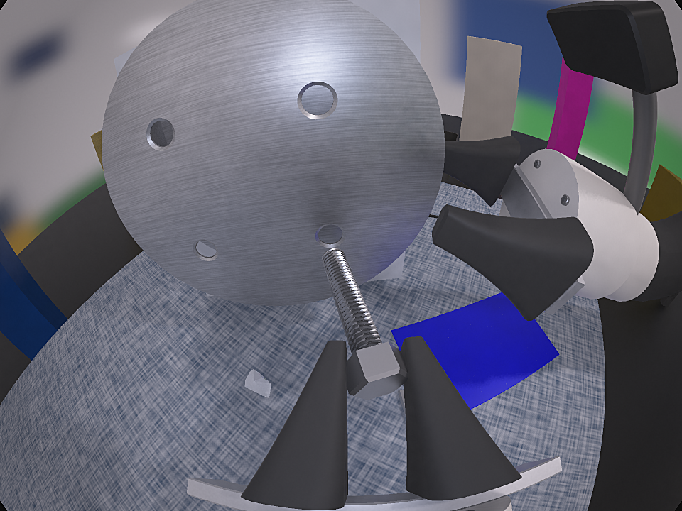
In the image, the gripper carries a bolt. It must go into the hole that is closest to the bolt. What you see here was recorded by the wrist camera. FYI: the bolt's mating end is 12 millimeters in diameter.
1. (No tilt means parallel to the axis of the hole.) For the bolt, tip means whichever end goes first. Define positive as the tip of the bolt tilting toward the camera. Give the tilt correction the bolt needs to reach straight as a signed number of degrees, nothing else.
2.9
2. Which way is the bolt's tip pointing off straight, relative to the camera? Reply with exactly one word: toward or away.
away
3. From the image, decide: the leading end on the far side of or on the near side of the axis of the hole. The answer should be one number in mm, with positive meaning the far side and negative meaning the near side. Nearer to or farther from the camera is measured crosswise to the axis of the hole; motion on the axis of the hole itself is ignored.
5.1
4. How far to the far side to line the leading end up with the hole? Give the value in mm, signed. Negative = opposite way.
-5.1
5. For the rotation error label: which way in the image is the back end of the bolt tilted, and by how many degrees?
Right, 8.9°
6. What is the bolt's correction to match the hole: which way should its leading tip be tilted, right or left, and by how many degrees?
Right, 8.9 degrees
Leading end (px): [333, 257]
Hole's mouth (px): [330, 235]
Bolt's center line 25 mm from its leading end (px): [346, 292]
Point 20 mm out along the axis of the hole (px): [333, 262]
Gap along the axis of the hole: 10.8 mm
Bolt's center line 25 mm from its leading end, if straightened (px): [337, 296]
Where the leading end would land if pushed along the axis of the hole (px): [331, 243]
